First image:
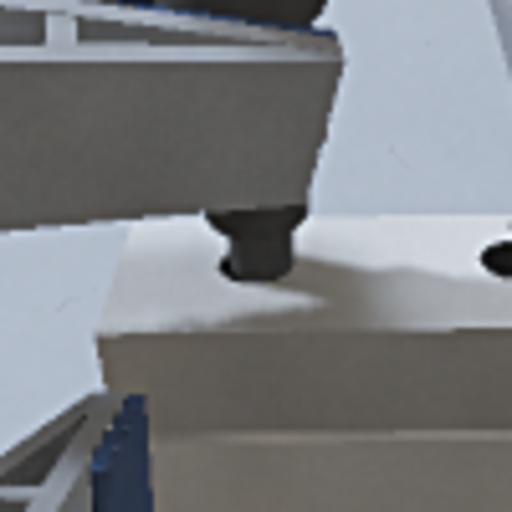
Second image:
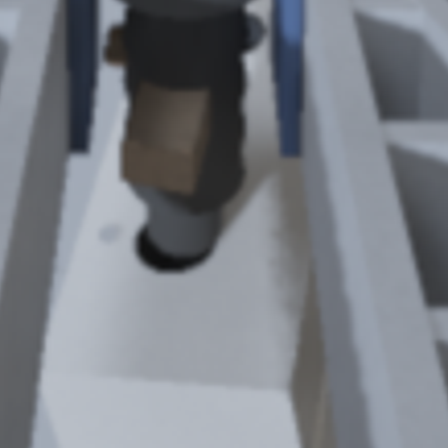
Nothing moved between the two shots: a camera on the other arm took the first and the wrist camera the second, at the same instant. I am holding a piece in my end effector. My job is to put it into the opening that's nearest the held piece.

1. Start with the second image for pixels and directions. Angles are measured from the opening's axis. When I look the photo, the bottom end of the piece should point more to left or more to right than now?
right
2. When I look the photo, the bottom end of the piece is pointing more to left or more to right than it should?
left
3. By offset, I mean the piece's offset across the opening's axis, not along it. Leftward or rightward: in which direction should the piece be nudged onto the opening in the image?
Leftward
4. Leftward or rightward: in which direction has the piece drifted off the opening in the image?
Rightward
